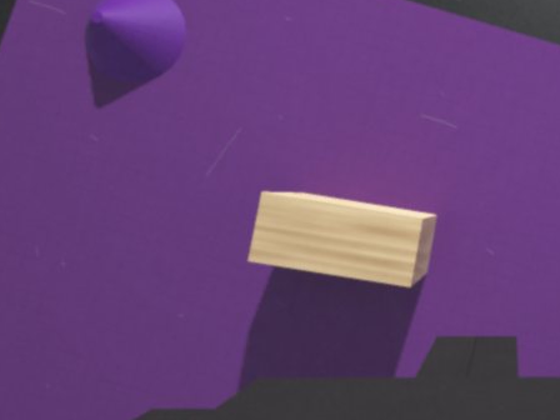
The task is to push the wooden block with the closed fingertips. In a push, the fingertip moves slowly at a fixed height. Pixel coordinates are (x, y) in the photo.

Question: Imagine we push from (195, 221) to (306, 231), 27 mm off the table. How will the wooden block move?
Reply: It slides along with almost no turn.
